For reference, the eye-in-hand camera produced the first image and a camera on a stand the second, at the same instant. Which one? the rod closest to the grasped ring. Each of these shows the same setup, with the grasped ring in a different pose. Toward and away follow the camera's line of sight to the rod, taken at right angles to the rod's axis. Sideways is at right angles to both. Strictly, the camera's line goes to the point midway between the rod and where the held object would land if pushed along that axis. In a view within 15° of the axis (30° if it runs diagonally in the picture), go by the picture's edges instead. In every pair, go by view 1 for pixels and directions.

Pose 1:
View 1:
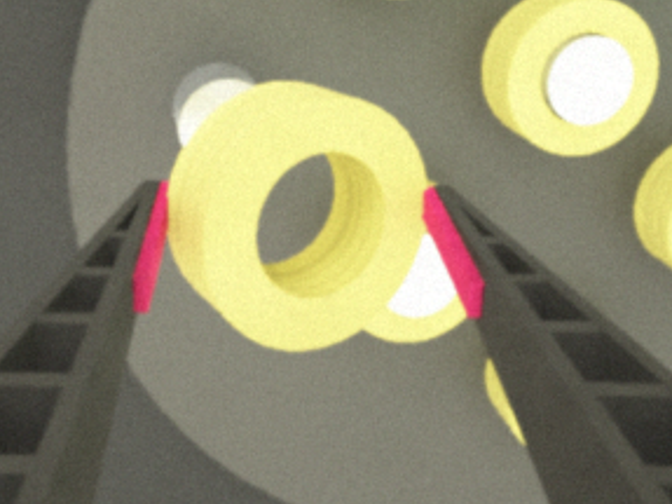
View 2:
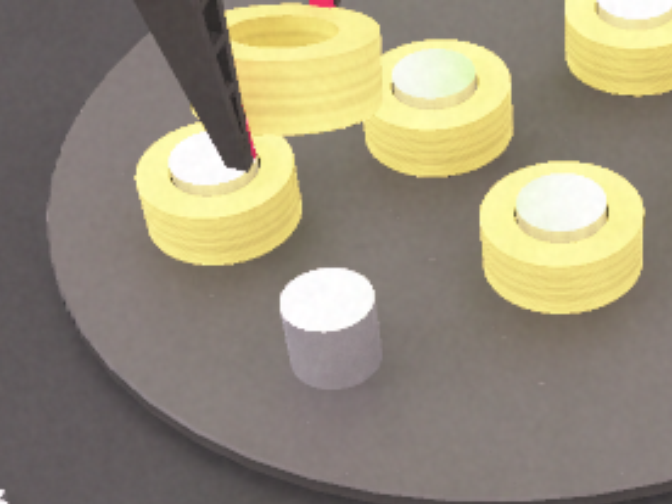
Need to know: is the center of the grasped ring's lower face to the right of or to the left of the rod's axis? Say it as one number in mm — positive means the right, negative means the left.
+2.8

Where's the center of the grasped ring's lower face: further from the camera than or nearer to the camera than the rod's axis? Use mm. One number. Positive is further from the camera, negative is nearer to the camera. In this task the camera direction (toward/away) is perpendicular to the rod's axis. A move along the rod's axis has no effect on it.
-1.7

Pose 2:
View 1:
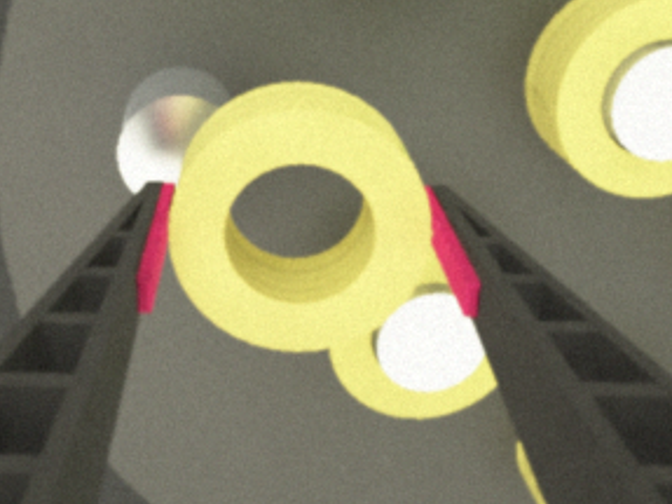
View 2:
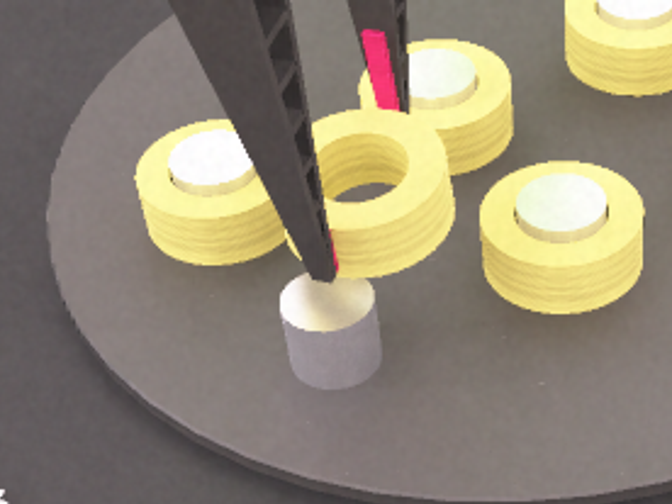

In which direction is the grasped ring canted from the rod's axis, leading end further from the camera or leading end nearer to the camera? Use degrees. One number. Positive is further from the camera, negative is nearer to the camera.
+2.6

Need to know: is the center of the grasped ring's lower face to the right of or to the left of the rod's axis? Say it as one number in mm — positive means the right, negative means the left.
+21.2

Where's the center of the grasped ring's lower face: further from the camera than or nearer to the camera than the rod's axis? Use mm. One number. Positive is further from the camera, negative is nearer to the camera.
+7.9

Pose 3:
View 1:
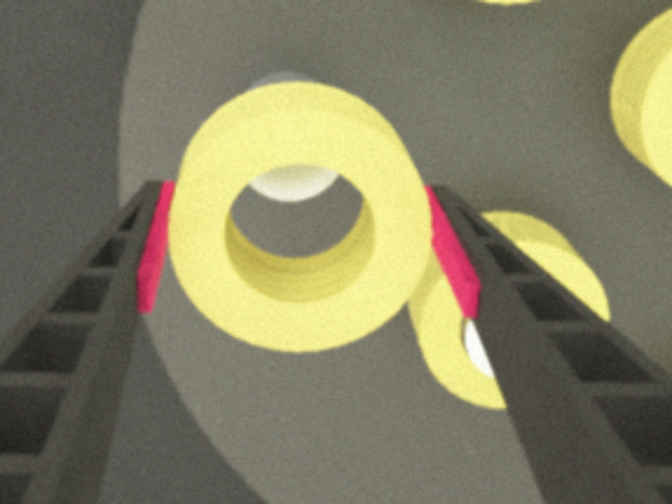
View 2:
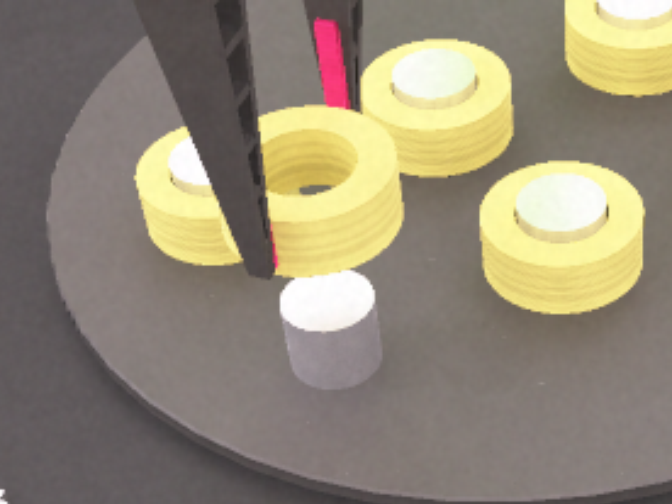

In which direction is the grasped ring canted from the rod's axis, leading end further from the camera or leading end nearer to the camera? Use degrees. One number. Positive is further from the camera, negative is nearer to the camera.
0.0

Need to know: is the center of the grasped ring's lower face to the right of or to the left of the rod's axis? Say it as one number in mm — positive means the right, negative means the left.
0.0

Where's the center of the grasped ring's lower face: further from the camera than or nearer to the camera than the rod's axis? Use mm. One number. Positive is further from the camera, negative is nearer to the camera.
0.0

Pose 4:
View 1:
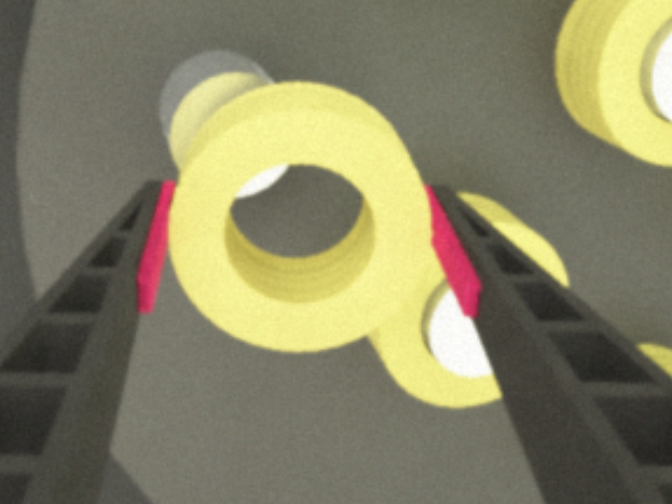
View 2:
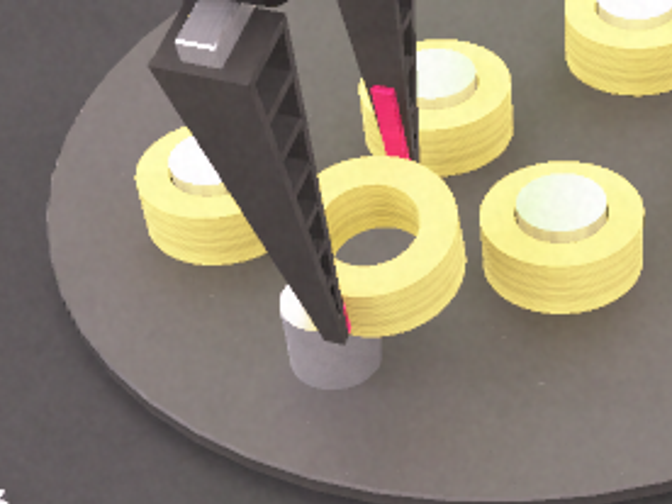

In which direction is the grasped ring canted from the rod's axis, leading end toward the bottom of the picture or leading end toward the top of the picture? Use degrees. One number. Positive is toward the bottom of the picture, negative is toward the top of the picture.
-0.8

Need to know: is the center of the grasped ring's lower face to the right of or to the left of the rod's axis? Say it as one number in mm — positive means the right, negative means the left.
+11.0

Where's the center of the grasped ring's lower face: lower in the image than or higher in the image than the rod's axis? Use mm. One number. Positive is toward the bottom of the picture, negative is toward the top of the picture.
+11.4

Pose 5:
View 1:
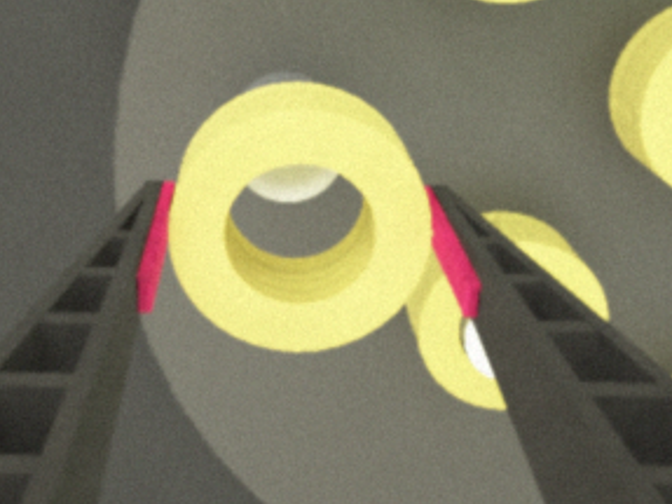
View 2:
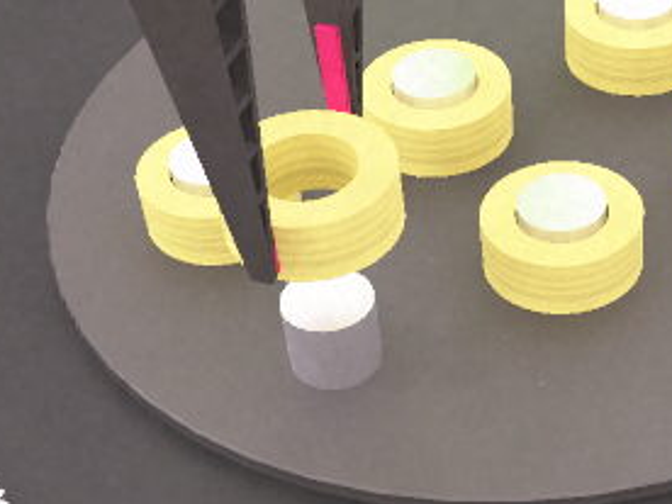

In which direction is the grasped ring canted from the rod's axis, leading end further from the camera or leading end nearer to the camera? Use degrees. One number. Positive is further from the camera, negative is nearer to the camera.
+0.2

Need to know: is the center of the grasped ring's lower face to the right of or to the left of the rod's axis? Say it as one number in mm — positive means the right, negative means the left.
+0.1

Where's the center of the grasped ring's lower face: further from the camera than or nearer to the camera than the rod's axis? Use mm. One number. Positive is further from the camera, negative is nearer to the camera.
+0.3
